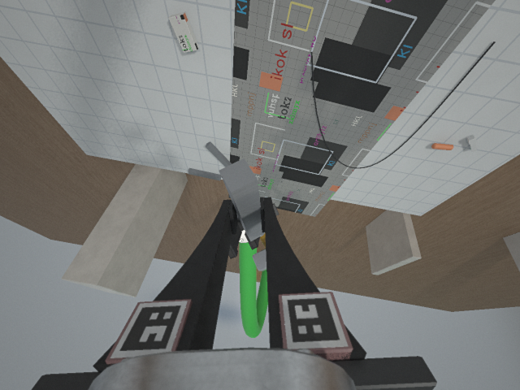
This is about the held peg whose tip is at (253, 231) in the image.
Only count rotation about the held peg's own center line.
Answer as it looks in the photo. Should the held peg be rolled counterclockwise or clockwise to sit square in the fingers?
Clockwise
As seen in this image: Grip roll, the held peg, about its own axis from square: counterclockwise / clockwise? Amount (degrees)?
Counterclockwise, 26.5°
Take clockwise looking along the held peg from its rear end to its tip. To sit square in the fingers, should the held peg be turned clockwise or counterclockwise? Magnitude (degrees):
Clockwise, 26.5°
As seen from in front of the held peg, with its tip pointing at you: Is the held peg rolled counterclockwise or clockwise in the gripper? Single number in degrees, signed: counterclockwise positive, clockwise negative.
-26.5
